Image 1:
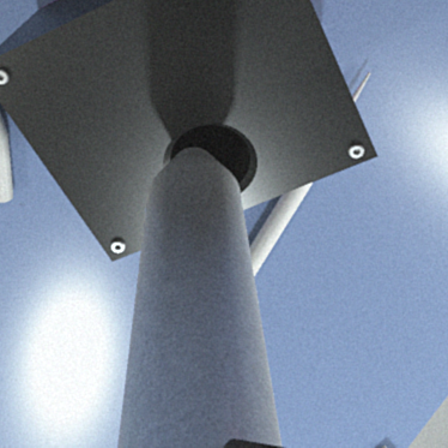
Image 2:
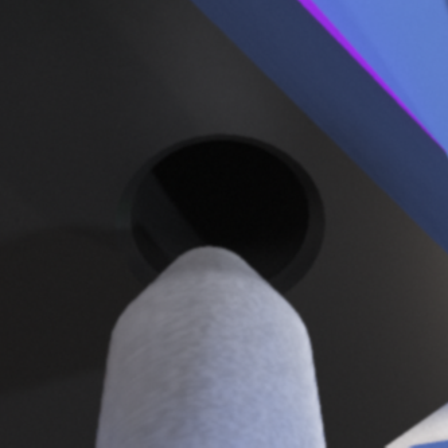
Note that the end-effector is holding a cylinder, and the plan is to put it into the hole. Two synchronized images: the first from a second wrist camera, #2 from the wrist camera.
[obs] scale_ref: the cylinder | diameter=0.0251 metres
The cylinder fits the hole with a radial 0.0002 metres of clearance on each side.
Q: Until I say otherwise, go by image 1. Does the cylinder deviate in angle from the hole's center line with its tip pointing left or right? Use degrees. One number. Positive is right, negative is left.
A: -2

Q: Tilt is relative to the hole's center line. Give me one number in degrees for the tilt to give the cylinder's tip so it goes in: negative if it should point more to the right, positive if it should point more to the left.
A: -2°

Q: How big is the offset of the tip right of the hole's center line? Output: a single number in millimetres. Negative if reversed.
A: -5.2

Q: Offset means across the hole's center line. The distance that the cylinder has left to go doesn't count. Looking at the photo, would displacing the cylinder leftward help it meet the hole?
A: No

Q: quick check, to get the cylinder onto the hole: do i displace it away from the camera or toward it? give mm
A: away from the camera, 3.3 mm

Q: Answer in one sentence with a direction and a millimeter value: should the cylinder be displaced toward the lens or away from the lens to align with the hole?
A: It should be displaced 3.3 mm away from the lens.

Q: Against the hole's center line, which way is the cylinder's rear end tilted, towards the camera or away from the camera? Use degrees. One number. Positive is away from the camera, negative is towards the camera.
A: -1

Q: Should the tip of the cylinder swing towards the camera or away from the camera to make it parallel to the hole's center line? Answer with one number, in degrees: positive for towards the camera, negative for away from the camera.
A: 1
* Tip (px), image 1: (193, 164)
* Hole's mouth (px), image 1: (210, 164)
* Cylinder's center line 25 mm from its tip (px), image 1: (194, 226)
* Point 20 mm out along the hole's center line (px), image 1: (211, 209)
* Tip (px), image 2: (209, 285)
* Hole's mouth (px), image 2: (220, 226)
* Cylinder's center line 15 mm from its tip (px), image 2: (209, 359)
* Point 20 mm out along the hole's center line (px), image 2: (226, 321)
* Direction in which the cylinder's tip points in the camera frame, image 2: [0.01, -0.31, 0.95]
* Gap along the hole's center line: 5.0 mm
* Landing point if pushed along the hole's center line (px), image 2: (208, 262)
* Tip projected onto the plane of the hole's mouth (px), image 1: (193, 154)
